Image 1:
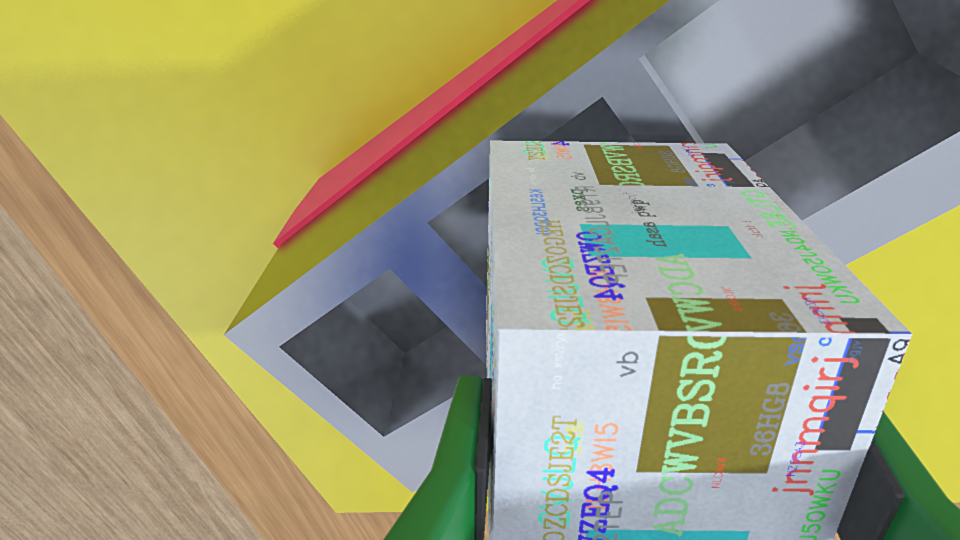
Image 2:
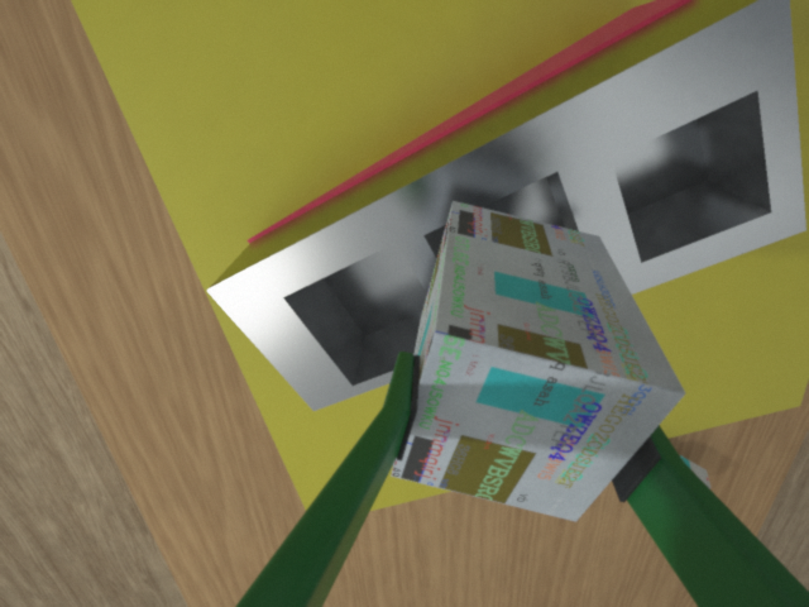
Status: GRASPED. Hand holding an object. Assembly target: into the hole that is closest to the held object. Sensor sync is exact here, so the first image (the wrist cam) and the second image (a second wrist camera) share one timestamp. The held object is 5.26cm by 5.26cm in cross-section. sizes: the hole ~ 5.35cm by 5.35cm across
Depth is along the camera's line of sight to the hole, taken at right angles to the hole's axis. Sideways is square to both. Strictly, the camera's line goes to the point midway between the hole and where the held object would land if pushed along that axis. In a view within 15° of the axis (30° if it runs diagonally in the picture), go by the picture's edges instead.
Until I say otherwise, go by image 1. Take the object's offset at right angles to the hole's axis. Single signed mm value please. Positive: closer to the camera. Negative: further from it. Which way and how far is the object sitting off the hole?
2.9

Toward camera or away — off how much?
2.9 mm toward the camera.

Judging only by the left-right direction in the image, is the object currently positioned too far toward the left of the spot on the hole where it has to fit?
No

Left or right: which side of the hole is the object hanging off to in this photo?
right

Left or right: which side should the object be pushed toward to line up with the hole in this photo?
left

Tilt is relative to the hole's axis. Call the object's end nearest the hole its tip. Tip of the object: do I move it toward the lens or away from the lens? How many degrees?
Toward the lens, 2°

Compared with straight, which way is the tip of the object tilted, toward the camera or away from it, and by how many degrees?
Away from the camera, 2°

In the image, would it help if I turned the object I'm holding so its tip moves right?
Yes

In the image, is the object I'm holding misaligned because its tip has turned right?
No

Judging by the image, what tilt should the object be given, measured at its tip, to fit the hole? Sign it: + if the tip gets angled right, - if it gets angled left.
4°
